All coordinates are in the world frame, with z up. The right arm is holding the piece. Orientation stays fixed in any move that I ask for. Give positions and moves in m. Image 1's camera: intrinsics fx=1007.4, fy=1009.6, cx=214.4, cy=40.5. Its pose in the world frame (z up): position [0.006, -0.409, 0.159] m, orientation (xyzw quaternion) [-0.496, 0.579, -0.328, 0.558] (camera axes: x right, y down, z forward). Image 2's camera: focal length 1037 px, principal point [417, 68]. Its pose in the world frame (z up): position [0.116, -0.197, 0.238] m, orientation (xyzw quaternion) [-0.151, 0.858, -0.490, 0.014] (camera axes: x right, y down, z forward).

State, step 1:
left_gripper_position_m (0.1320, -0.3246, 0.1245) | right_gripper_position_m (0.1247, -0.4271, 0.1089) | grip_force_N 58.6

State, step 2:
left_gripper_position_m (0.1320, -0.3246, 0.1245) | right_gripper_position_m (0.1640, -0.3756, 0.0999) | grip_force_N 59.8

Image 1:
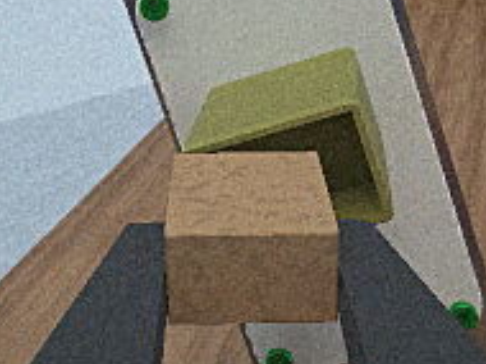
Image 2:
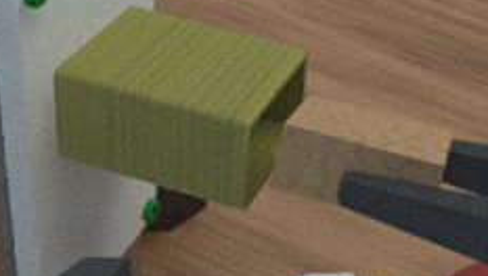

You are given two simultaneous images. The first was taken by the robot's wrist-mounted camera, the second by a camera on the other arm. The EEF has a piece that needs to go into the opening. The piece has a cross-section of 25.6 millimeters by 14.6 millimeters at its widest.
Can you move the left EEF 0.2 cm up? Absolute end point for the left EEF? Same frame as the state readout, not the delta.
(0.1320, -0.3246, 0.1265)
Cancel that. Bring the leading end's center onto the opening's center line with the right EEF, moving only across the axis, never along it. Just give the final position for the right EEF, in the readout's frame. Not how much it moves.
(0.1640, -0.3820, 0.0968)
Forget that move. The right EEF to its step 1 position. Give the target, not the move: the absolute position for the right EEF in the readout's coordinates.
(0.1247, -0.4271, 0.1089)
